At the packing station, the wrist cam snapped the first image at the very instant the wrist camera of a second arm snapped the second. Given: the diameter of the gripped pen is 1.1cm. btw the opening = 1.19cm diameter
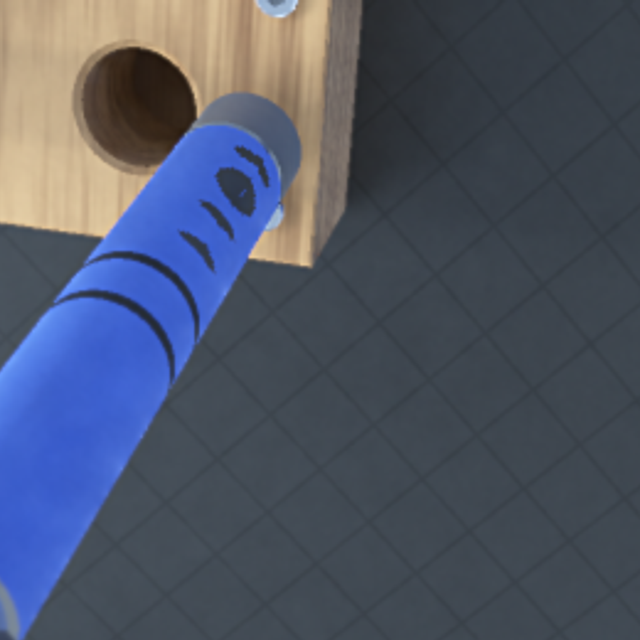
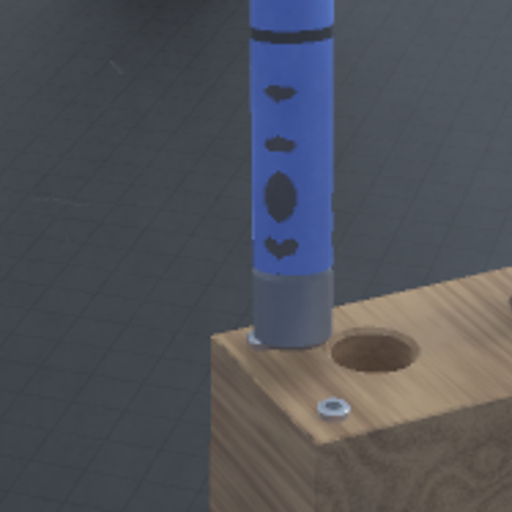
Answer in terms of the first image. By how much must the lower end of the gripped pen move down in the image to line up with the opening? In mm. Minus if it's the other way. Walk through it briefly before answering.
Leading end at (250, 143), opening at (137, 108)
Gap along the axis ≈ 3.8 mm
Pushed straight in, it lands at (256, 137)
Its miss has a component of 28.9 px down in the image
Scale that way ≈ 10.13 px/mm
Offset = 28.9 / 10.13 = 2.9 mm
Answer: -2.9

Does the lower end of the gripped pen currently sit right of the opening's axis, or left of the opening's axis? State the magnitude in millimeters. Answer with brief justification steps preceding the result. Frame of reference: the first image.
Leading end at (250, 143), opening at (137, 108)
Gap along the axis ≈ 3.8 mm
Pushed straight in, it lands at (256, 137)
Its miss has a component of 115.8 px right
Scale that way ≈ 9.66 px/mm
Offset = 115.8 / 9.66 = 12.0 mm
Answer: 12.0 mm right

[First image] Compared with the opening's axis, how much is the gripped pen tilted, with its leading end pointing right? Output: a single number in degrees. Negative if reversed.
+5

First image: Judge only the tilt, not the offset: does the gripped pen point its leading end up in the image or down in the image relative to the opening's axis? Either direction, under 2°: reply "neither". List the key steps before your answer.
Leading end at (250, 143)
50 mm back along its center line: (108, 352)
If it were straight, that would be at (146, 251)
The difference has a component of 104.1 px down in the image
At about 12.85 px/mm, that's 104.1 / 12.85 = 8.1 mm
Its rear end leans asin(8.1 / 50) = 9° that way, so its leading end points up in the image
Answer: up
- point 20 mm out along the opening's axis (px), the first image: (91, 140)
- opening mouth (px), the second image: (372, 349)
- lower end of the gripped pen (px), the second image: (292, 340)
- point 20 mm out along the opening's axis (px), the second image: (379, 222)
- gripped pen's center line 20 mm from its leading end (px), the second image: (292, 201)
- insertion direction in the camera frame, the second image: [0.04, 0.87, 0.49]
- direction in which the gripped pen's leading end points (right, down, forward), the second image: [0.05, 0.94, 0.33]
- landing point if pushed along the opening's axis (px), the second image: (292, 364)

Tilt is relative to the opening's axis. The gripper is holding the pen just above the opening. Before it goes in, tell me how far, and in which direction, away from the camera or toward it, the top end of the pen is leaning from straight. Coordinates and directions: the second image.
10 degrees, away from the camera
